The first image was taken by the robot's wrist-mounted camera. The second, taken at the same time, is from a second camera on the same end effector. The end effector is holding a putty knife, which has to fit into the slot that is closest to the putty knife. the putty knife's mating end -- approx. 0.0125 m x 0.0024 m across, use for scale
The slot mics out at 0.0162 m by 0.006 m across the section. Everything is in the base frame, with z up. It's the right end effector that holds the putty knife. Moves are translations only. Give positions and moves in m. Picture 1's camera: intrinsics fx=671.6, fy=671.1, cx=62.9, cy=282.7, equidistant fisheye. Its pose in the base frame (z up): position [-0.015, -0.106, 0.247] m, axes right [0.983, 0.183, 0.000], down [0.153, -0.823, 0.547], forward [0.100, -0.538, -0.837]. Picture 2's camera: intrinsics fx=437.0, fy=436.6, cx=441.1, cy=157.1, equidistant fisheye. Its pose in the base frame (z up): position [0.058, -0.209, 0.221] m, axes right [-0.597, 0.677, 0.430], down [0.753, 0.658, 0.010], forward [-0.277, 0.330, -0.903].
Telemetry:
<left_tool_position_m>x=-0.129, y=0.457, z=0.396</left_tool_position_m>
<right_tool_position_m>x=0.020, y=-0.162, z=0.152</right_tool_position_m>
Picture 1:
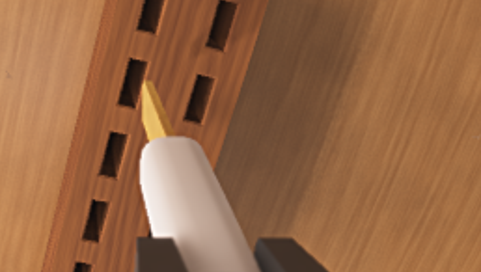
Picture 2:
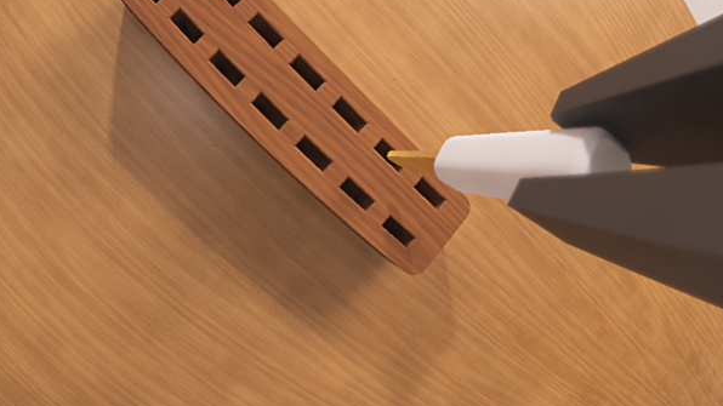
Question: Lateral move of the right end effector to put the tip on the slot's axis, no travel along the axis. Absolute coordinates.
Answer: x=0.017, y=-0.162, z=0.152
